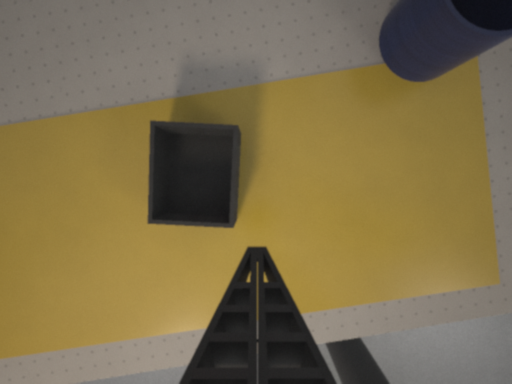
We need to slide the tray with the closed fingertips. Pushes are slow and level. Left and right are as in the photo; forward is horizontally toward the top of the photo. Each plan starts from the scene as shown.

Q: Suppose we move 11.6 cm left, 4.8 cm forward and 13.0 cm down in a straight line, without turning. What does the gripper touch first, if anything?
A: The tray

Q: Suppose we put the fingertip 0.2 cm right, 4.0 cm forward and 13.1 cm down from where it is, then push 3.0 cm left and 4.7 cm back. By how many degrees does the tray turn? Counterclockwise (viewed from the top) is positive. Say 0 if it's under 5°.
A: -15

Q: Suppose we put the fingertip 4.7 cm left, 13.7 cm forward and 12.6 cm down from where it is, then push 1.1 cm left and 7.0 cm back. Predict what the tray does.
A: It slides along with almost no turn.

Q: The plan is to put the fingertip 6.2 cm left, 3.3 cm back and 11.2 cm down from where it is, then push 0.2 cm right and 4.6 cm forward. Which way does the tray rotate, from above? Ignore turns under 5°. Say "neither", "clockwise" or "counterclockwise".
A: neither

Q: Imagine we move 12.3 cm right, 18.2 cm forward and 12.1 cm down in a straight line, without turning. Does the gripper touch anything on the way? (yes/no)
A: yes
